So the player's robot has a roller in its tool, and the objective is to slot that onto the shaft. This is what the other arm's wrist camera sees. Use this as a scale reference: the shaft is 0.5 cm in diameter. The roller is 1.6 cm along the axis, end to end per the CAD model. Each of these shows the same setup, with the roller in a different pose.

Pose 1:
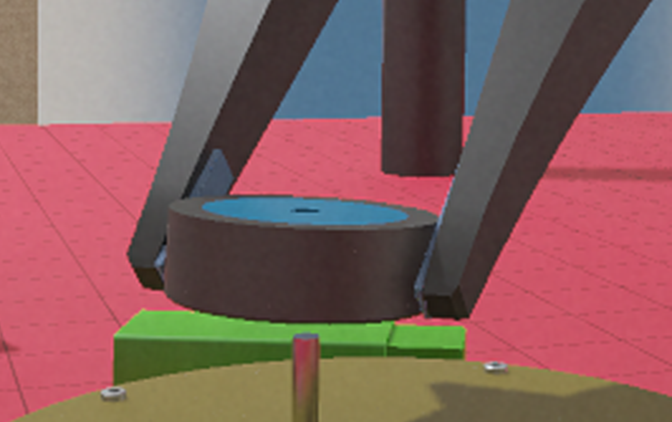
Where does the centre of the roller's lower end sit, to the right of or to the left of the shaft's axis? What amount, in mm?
left, 1.1 mm
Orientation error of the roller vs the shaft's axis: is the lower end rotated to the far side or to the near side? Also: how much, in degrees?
near side, 2°
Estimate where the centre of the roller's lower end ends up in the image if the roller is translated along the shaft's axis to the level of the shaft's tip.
[300, 339]

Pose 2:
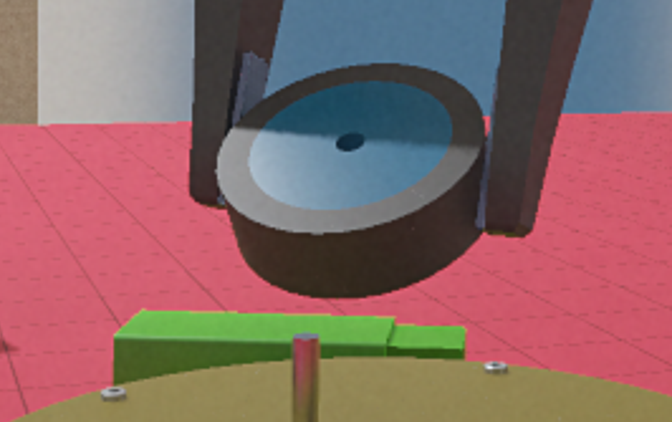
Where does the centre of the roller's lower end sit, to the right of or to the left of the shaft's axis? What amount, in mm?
right, 10.7 mm
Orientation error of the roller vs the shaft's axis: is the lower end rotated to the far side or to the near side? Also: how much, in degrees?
far side, 30°
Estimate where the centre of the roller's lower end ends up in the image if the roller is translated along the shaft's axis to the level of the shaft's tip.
[364, 330]

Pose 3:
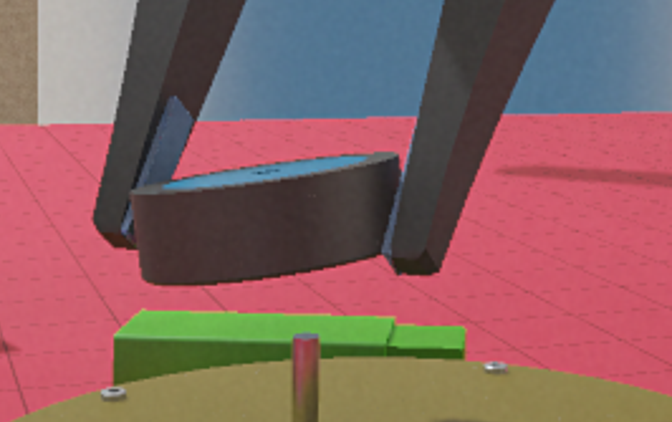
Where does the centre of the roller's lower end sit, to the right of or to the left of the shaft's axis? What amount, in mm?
left, 5.3 mm
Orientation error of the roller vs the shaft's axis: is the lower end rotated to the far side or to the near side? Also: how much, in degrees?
near side, 4°
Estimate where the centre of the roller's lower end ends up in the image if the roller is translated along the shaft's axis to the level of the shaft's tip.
[276, 337]

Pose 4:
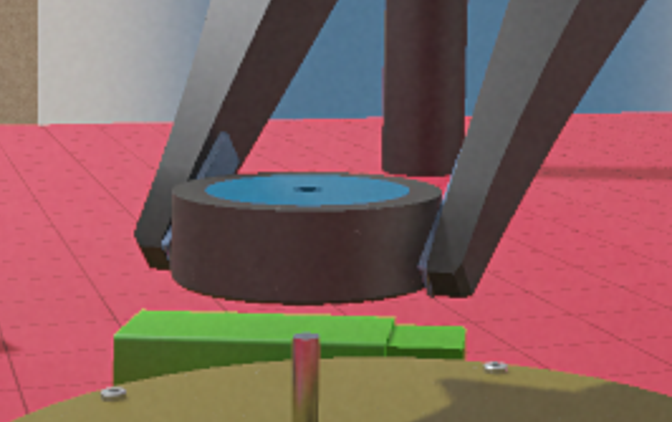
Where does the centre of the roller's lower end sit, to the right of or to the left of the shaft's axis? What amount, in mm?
0.0 mm
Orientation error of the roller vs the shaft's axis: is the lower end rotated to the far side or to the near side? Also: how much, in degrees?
0°
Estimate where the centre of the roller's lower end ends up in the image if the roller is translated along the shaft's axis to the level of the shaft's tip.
[306, 336]

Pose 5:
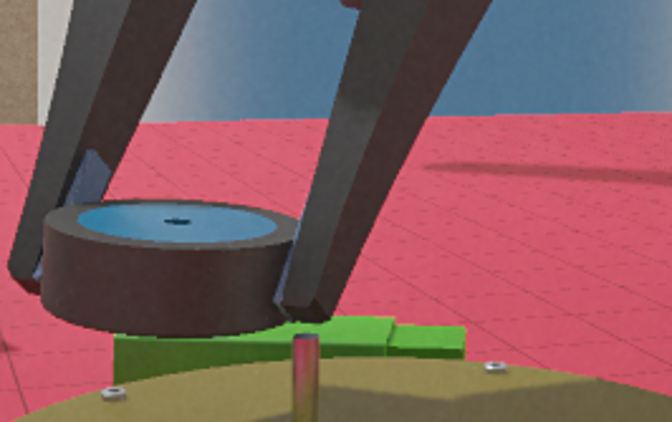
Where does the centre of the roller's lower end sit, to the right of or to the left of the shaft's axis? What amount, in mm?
left, 24.4 mm
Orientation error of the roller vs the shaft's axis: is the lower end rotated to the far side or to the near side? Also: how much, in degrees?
far side, 1°
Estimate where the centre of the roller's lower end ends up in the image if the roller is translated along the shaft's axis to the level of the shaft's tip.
[172, 319]

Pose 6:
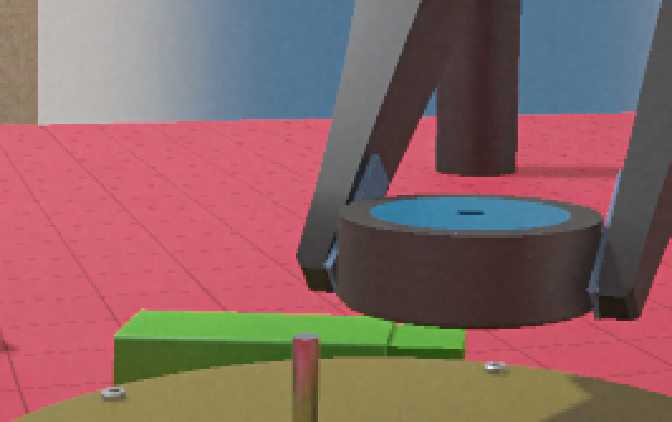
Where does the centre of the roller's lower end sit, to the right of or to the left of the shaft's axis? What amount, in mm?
right, 29.6 mm
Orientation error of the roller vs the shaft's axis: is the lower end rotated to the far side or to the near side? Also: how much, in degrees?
0°
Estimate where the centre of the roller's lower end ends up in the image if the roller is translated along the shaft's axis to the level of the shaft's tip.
[468, 334]

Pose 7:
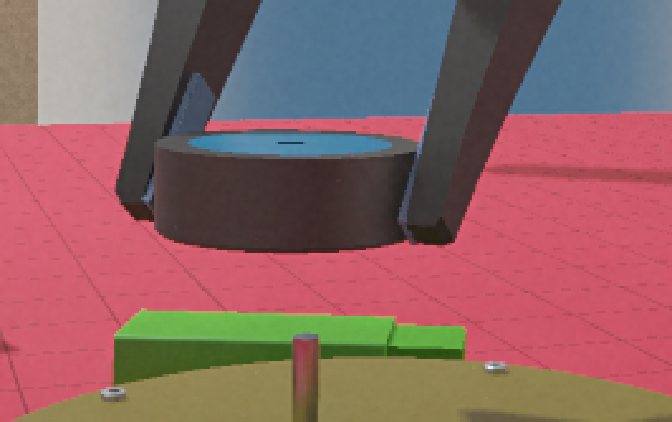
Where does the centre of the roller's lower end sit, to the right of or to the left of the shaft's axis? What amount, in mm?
left, 3.3 mm
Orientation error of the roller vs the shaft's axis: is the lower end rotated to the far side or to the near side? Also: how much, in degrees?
0°
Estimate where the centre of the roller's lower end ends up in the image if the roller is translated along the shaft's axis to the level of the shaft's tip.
[288, 333]

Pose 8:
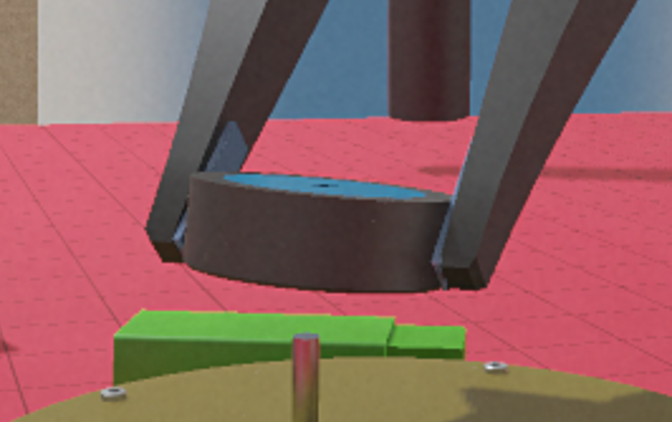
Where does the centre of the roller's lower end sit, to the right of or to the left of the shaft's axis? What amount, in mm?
right, 1.8 mm
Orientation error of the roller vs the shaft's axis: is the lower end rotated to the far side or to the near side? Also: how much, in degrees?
near side, 4°
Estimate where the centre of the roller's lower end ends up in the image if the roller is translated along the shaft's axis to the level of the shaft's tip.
[316, 335]
